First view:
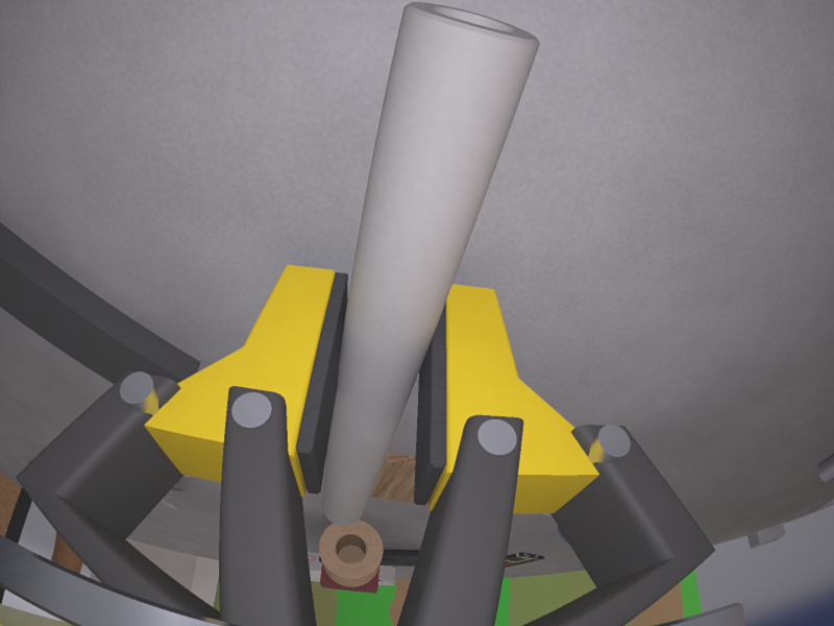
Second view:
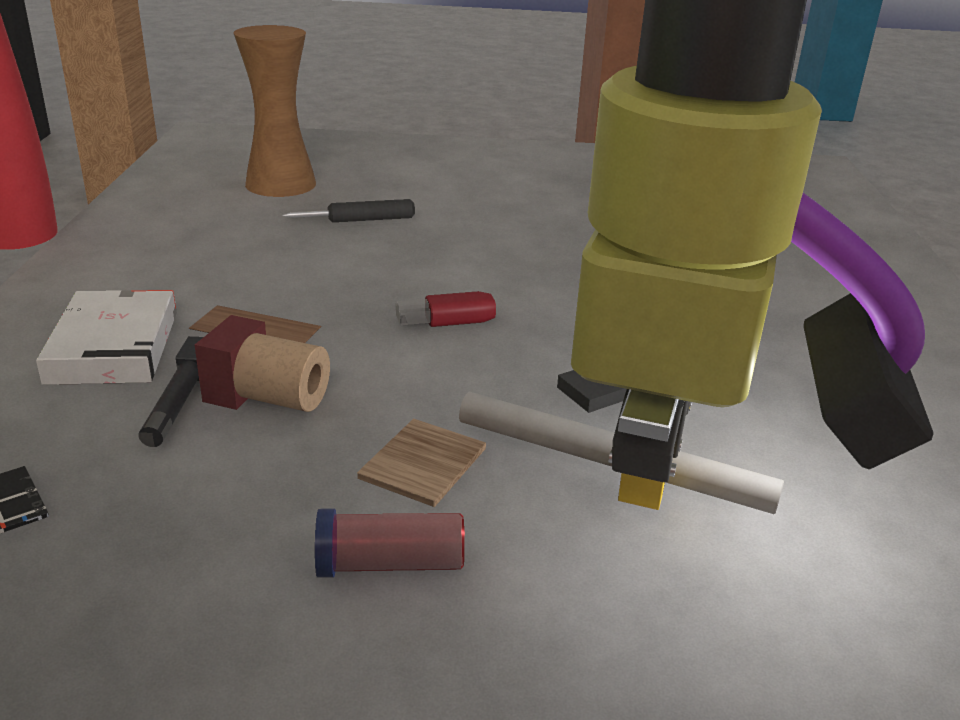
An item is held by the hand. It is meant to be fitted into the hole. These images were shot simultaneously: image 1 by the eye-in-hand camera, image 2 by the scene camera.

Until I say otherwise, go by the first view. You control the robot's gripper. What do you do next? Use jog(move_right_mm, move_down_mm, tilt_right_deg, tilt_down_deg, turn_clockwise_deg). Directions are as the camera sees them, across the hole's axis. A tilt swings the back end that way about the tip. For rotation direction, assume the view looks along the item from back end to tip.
jog(1.9, -1.1, -5, 1, 0)
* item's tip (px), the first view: [343, 505]
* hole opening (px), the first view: [350, 547]
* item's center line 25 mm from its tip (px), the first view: [350, 474]
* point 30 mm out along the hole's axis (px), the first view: [350, 530]
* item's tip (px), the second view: [465, 406]
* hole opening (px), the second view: [315, 379]
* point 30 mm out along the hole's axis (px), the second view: [382, 394]
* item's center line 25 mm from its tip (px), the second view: [524, 423]
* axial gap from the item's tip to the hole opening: 64.8 mm
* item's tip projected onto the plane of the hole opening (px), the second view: [317, 374]
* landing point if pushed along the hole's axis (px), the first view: [346, 549]
